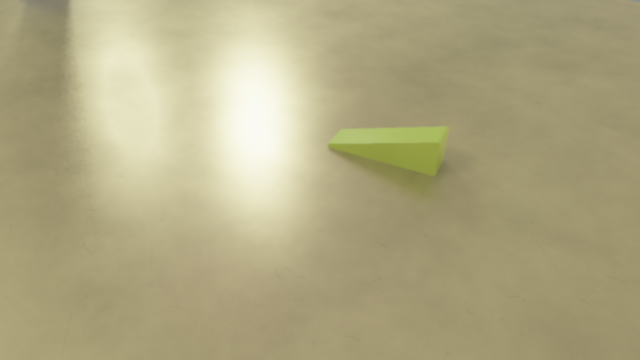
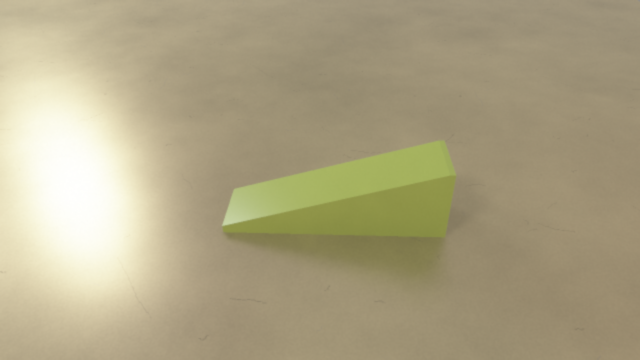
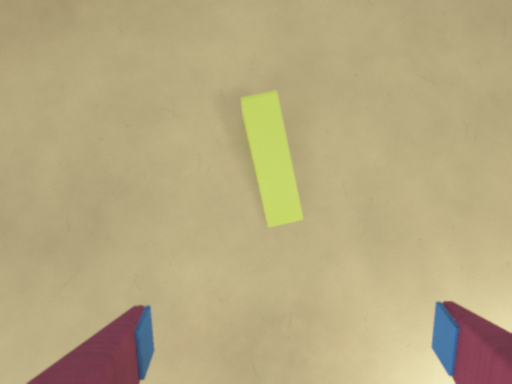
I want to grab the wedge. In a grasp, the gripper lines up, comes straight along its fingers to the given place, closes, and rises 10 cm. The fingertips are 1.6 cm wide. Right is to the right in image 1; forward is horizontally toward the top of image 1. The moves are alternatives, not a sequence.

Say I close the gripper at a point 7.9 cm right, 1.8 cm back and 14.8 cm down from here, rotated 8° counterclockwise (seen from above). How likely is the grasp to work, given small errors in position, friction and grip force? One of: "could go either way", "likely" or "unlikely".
unlikely

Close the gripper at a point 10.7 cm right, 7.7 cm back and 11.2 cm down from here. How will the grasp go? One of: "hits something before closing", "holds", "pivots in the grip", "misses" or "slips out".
misses

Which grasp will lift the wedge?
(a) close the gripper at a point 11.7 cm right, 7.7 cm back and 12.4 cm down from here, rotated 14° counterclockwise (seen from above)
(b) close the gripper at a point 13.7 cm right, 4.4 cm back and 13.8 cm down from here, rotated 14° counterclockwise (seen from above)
(a)
